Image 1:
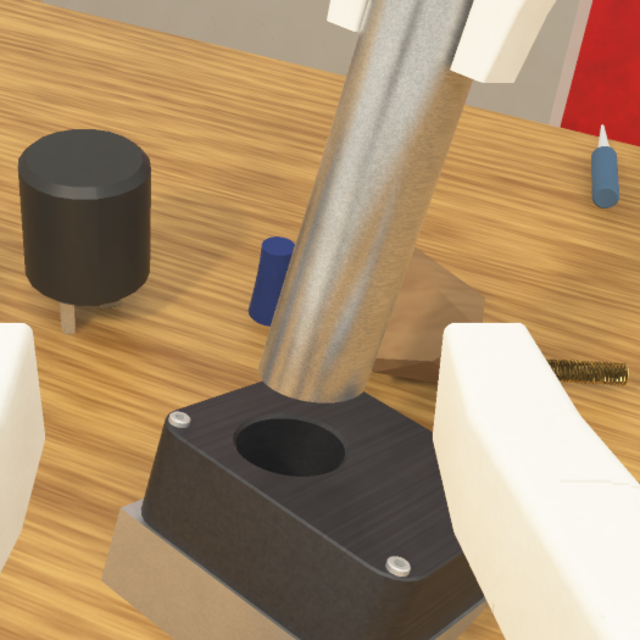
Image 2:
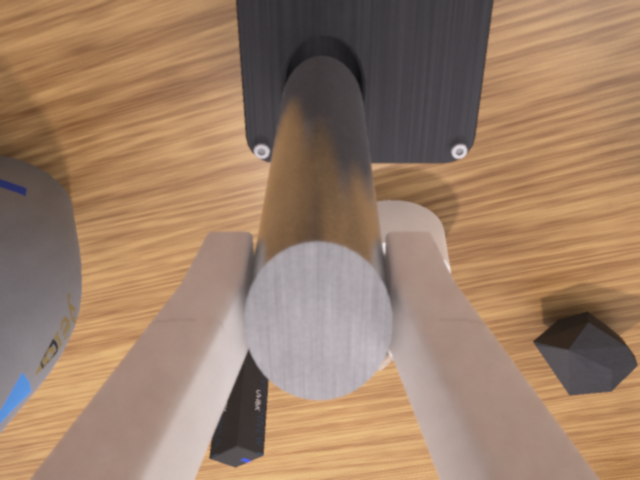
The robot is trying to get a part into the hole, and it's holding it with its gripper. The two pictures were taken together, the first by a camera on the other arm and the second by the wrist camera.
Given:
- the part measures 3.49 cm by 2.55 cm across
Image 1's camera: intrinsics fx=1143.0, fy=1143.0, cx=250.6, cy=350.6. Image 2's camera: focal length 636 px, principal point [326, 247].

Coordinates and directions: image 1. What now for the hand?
It's lined up and straight, so slide it straight in.

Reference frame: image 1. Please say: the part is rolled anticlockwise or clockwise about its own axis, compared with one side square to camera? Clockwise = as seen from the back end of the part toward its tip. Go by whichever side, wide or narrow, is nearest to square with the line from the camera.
Clockwise
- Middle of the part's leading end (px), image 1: [313, 375]
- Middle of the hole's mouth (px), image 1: [292, 443]
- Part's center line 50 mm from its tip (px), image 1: [372, 194]
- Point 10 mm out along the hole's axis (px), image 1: [302, 411]
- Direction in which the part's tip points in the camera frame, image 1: [-0.26, 0.87, 0.41]
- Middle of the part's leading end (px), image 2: [322, 112]
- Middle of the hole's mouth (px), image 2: [323, 90]
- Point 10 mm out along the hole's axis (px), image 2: [323, 100]
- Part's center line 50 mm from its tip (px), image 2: [320, 185]
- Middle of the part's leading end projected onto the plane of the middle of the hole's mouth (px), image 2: [322, 90]
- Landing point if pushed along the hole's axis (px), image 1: [291, 442]

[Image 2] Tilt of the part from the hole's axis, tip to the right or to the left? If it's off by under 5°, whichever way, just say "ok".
ok
